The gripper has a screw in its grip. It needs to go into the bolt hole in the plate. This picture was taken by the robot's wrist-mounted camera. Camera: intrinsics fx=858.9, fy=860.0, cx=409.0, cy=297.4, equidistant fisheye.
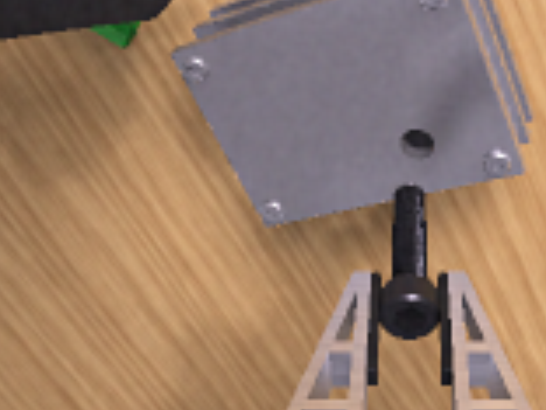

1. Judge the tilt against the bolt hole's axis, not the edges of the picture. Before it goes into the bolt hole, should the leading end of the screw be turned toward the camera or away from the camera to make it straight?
toward
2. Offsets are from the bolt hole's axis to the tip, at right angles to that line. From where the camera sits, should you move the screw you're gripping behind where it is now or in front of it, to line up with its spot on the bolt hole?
In front
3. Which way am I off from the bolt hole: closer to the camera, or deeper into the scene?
Deeper into the scene.
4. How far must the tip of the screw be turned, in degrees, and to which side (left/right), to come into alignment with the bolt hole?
10 degrees, right
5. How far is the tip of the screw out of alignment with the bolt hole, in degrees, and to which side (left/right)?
10 degrees, left
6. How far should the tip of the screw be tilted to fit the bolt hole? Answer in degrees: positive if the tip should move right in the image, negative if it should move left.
+10°
